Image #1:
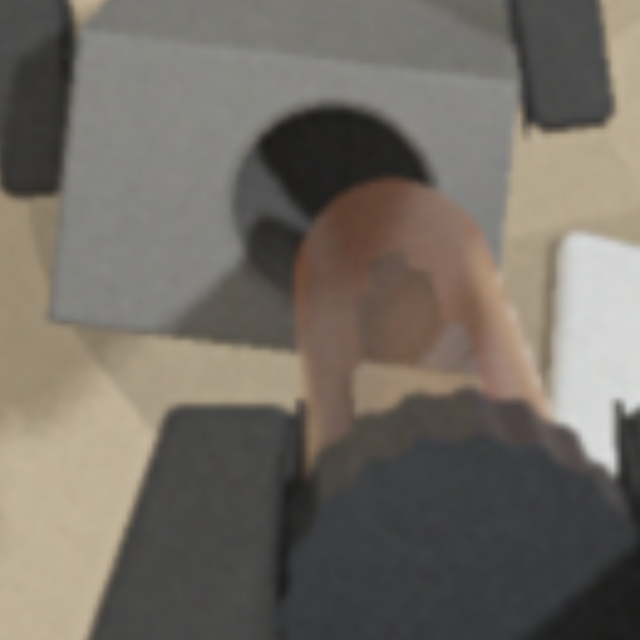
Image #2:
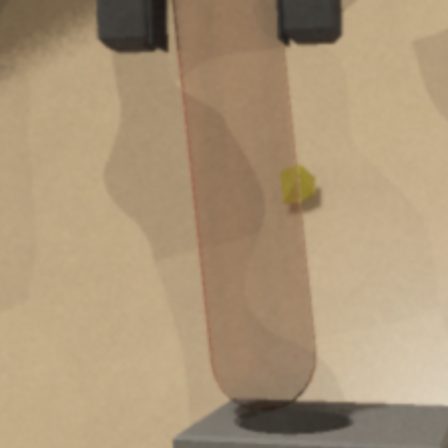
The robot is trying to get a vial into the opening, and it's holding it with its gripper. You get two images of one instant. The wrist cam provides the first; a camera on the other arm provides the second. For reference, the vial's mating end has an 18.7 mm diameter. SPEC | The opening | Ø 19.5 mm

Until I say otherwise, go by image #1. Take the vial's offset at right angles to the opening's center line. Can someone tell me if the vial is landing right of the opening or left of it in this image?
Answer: It's landing right of it.
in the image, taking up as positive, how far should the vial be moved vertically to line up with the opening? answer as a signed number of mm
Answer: +4.5 mm
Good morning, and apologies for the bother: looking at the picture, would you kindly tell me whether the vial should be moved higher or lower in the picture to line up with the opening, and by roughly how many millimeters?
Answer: Higher, by 4.5 mm
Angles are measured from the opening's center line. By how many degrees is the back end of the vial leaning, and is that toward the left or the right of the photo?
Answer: 5°, toward the right.
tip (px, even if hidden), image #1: [389, 258]
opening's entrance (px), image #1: [331, 208]
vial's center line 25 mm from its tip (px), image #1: [405, 332]
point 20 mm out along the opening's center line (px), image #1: [321, 263]
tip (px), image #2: [269, 408]
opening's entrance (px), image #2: [296, 418]
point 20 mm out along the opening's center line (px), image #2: [293, 301]
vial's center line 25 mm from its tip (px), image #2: [254, 266]
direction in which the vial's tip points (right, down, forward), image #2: [0.10, 0.99, 0.01]
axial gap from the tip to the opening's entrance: 0.6 mm
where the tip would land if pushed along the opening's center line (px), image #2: [269, 412]
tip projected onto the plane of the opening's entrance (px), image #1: [389, 256]
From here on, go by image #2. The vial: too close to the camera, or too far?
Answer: Too far
